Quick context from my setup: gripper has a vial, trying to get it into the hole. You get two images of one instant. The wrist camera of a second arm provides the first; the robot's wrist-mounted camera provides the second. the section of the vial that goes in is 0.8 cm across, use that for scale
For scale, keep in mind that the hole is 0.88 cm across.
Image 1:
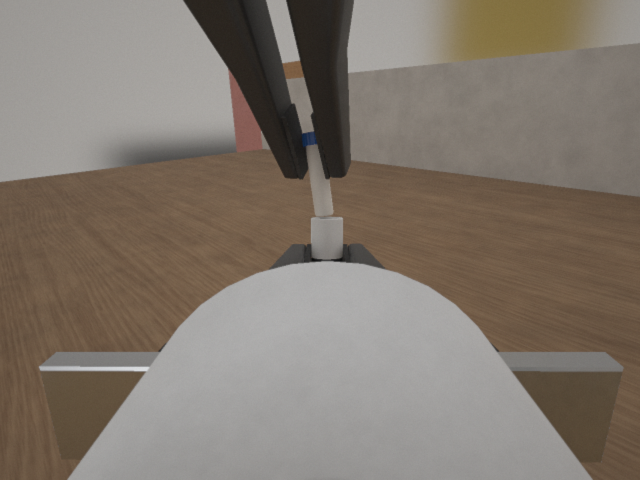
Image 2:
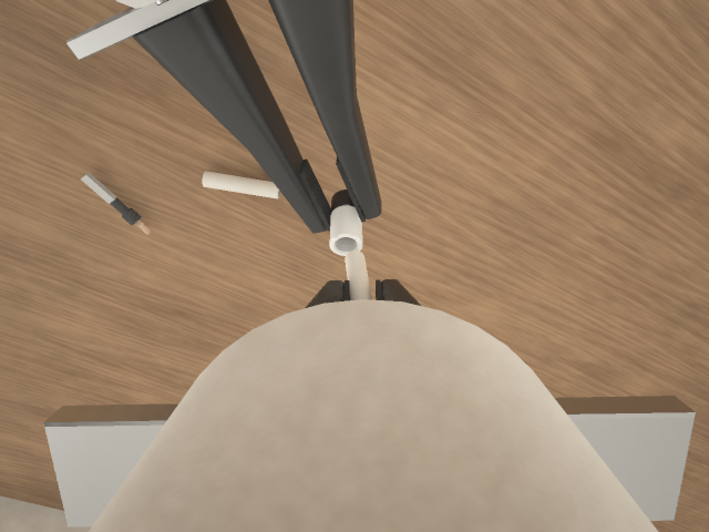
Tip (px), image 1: [324, 215]
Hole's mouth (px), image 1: [326, 217]
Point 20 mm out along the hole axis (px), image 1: [326, 168]
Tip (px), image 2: [354, 256]
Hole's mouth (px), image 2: [346, 245]
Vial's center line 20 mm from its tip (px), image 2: [360, 293]
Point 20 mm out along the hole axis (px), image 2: [345, 286]
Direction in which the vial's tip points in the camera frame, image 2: [-0.11, -0.71, 0.70]
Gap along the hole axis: 0.1 cm
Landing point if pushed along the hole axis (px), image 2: [354, 255]
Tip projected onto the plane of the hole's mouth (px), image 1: [324, 216]
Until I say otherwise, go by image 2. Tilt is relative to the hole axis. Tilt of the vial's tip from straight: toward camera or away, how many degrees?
Away, 5°
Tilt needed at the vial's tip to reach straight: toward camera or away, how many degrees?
Toward, 5°
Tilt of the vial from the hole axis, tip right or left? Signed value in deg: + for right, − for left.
-6
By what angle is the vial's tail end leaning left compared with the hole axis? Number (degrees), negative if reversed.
-6
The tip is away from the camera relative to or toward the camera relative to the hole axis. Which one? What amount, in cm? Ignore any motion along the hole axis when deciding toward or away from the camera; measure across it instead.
Away, 0.6 cm
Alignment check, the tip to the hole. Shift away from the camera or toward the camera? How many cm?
Toward, 0.6 cm
